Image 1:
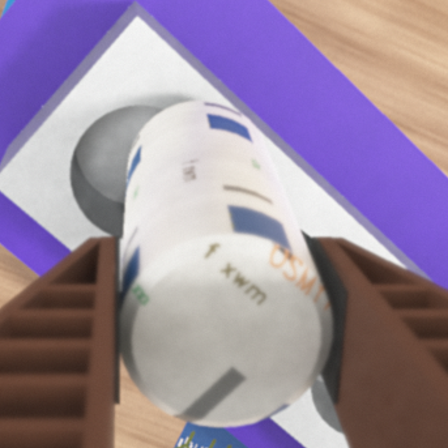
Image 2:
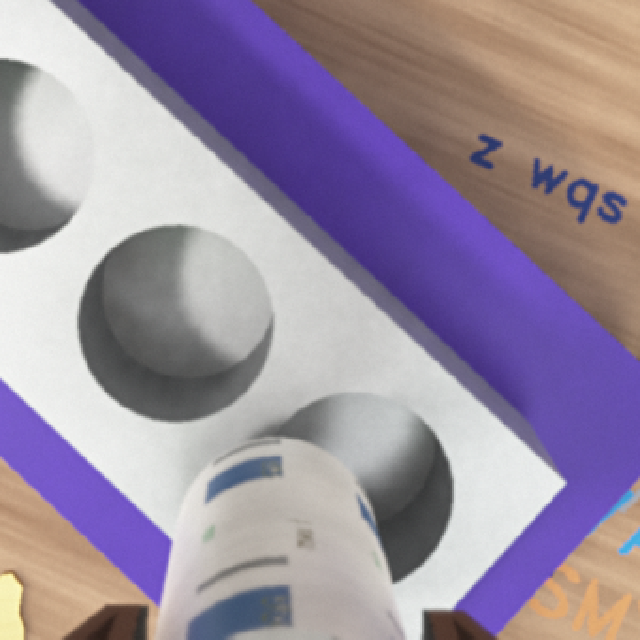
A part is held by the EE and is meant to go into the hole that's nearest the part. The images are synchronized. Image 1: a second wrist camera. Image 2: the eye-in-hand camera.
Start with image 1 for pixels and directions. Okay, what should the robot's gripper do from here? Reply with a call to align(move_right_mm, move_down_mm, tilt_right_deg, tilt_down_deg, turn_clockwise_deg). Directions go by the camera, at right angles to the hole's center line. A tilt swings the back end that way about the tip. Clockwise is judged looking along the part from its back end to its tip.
align(-12.1, 3.8, 1, -2, 0)
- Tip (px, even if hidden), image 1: [198, 168]
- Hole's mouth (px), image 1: [139, 174]
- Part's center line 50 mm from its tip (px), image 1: [212, 255]
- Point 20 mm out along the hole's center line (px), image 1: [140, 199]
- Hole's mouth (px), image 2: [355, 491]
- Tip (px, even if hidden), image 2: [275, 535]
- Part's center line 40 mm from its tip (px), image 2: [279, 634]
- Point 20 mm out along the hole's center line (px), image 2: [361, 536]
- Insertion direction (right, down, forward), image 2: [0.00, 0.04, 1.00]
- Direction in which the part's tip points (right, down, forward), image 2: [-0.02, 0.08, 1.00]
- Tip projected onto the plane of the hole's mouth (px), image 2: [276, 515]
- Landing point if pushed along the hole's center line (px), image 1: [195, 157]
